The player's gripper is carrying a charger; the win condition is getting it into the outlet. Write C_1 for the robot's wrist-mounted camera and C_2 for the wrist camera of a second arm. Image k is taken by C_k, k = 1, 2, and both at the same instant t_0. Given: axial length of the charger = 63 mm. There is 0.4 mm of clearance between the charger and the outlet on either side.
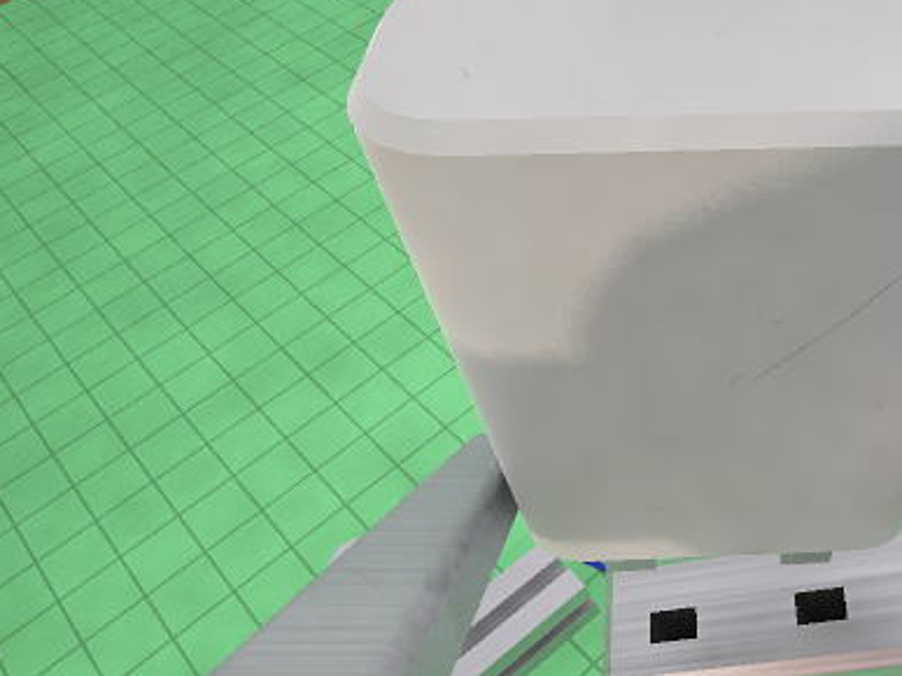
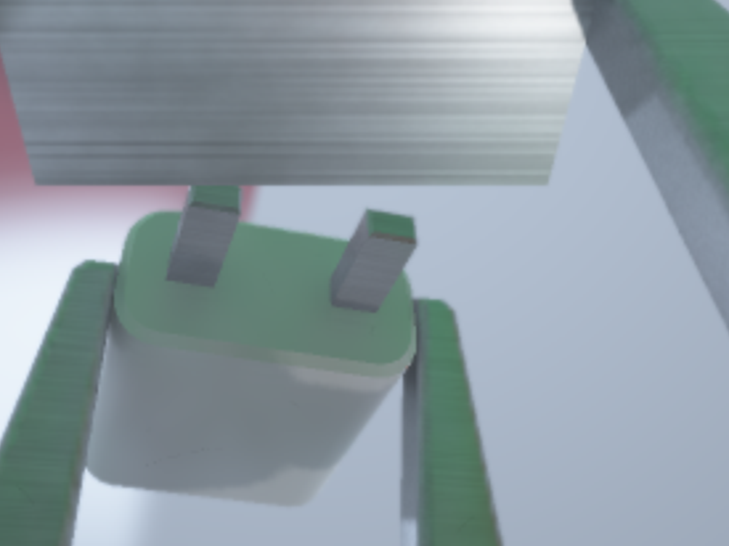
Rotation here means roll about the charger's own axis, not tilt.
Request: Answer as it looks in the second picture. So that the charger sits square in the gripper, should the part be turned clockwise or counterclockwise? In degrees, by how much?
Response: Counterclockwise, 3°

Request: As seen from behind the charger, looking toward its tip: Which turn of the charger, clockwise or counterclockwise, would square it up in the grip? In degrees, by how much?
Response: Clockwise, 3°
